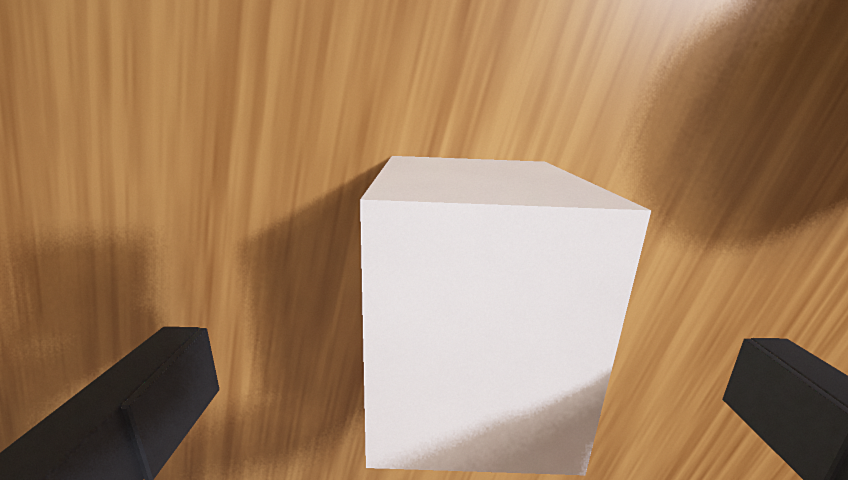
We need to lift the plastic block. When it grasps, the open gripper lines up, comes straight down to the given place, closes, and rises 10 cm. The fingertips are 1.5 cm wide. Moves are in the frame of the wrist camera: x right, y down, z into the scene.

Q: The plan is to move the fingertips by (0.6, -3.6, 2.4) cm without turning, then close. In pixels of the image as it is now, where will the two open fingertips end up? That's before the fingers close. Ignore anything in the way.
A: (288, 194) and (677, 201)

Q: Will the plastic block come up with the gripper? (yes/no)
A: yes

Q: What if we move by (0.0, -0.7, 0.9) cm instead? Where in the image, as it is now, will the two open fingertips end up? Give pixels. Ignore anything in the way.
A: (237, 314) and (699, 323)

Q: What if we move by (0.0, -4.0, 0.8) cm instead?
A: (234, 168) and (698, 176)

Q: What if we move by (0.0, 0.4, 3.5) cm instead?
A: (281, 333) and (632, 340)

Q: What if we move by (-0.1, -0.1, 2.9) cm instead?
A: (268, 321) and (641, 328)
